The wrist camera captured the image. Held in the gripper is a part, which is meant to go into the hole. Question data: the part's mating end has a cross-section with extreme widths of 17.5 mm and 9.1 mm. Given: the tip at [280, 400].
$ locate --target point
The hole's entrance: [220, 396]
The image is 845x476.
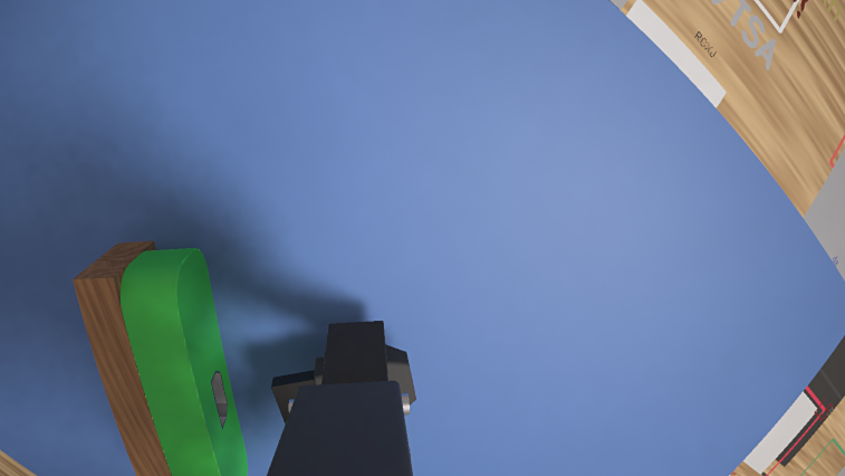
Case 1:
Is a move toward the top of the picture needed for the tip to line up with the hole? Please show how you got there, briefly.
Tip at [280, 400], hole at [220, 396]
Gap along the axis ≈ 20.9 mm
Pushed straight in, it lands at [218, 401]
Its miss has a component of 4.2 px toward the bottom of the picture
Scale that way ≈ 2.98 px/mm
Offset = 4.2 / 2.98 = 1.4 mm
Final answer: yes
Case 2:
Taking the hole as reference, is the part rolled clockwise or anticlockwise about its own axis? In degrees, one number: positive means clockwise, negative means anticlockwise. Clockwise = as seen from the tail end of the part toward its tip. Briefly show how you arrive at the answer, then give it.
Across its tip, its midline runs from [272, 378] to [288, 420]
Matched to the hole, that would run from [272, 378] to [287, 421]
So it's rolled about 2° anticlockwise
Final answer: -2
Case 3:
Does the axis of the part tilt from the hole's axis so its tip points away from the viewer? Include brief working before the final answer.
If it were straight, the part would be seen about 79° from end-on
It's seen about 75° from end-on
Its tail end leans 79 - 75 = 4° toward the viewer, so its tip points away from the viewer
Final answer: yes
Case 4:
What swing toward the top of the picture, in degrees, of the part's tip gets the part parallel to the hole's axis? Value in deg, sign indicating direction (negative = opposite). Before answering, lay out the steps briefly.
Tip at [280, 400]
30 mm back along its center line: [371, 384]
If it were straight, that would be at [373, 396]
The difference has a component of 12.5 px toward the top of the picture
At about 3.12 px/mm, that's 12.5 / 3.12 = 4.0 mm
Its tail end leans asin(4.0 / 30) = 8° that way, so its tip points toward the bottom of the picture
Final answer: 8
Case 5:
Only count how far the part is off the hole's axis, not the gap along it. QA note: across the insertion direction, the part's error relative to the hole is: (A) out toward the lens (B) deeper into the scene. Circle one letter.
A
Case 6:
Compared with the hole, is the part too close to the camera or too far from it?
Too close
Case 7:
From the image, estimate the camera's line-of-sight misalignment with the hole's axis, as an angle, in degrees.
73°
